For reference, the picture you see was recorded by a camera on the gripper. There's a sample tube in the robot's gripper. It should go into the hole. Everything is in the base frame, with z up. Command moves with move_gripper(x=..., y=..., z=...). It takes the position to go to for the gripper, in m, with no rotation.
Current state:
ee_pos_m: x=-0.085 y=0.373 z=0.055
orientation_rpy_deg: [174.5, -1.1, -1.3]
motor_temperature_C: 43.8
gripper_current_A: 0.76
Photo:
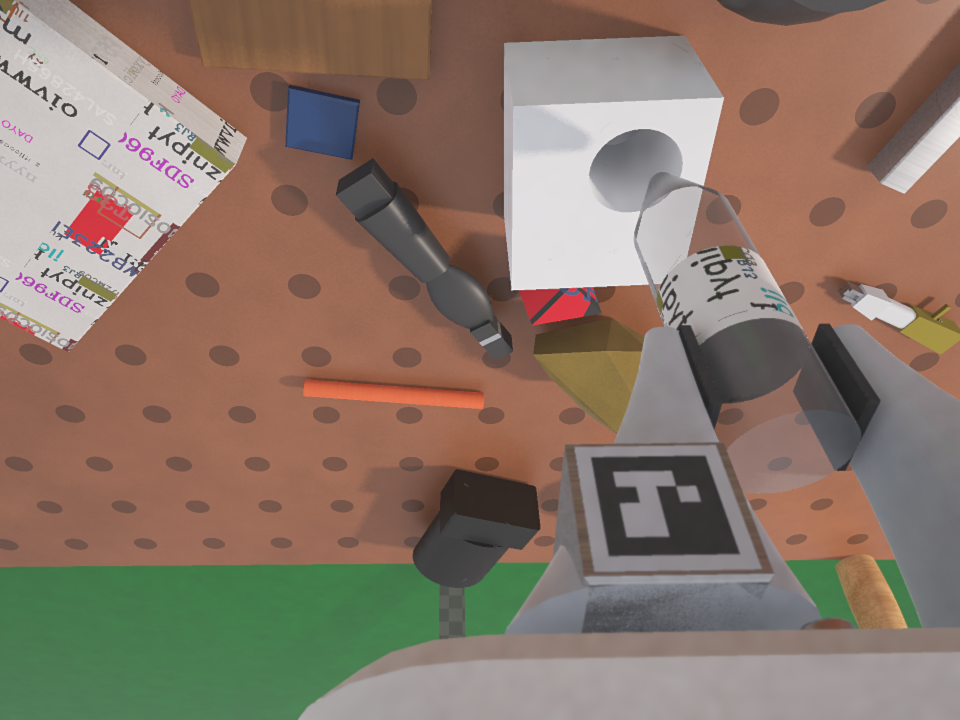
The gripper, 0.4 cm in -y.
move_gripper(x=-0.085, y=0.369, z=0.055)
